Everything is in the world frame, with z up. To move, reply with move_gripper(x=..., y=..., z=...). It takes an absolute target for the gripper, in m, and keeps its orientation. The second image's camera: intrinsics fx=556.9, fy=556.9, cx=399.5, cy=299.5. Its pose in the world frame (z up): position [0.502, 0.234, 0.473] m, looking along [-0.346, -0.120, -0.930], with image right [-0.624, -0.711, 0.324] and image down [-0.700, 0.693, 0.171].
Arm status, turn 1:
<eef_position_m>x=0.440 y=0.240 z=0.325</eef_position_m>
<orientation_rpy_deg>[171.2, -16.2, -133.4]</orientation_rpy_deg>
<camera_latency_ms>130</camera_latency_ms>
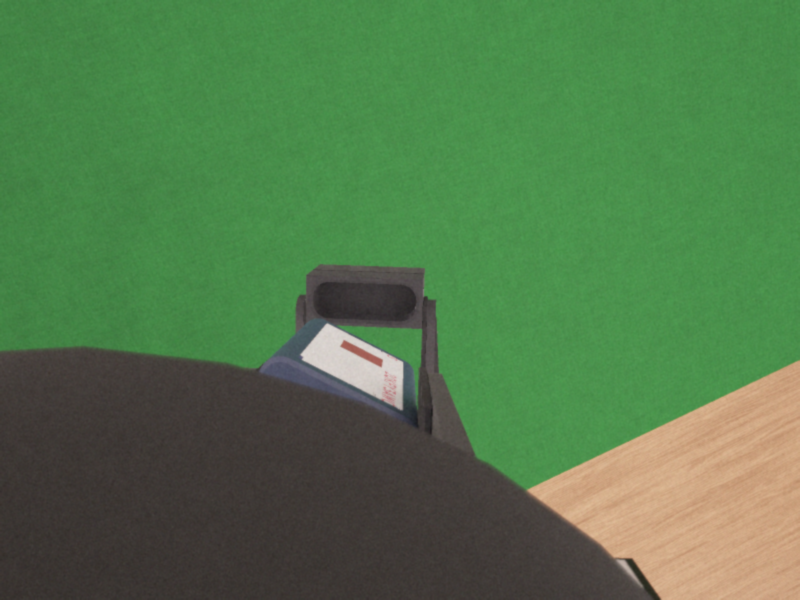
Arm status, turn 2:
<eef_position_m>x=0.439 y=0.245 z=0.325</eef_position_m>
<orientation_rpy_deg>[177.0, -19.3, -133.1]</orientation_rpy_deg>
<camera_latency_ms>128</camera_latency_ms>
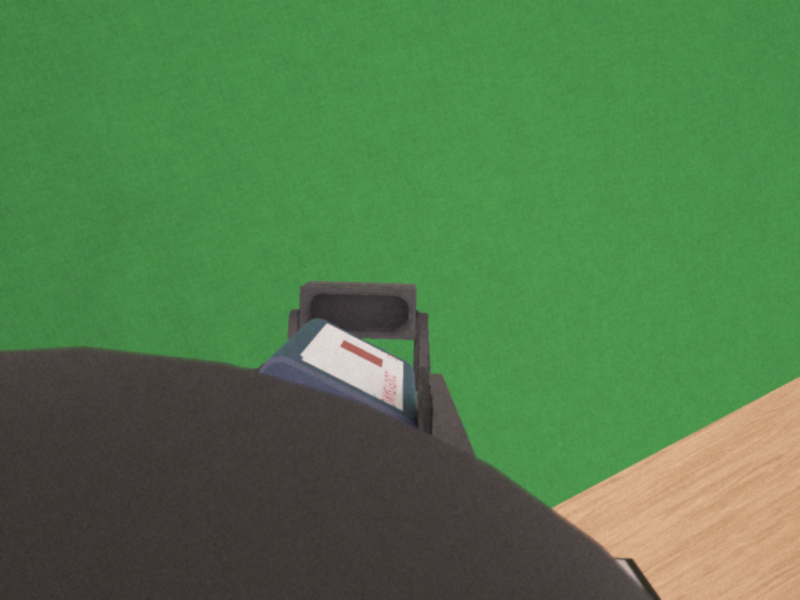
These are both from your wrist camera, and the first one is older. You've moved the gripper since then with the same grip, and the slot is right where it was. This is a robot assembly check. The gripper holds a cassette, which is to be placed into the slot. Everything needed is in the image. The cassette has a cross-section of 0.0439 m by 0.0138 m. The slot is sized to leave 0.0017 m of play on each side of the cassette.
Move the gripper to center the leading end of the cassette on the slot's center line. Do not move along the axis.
move_gripper(x=0.448, y=0.242, z=0.323)

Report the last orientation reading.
[177.0, -19.3, -133.1]

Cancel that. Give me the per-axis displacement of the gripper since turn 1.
x=-0.001 y=0.005 z=0.000

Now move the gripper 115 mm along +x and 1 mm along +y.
move_gripper(x=0.554, y=0.246, z=0.325)
